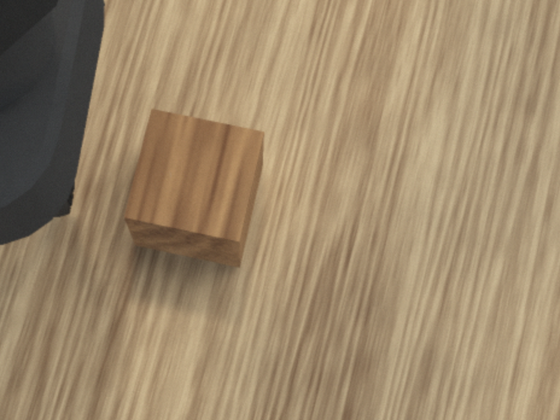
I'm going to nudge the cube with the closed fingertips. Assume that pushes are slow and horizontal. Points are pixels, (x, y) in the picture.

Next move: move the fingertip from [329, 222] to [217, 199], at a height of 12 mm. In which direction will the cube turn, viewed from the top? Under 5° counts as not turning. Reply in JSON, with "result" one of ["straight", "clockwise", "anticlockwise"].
{"result": "straight"}
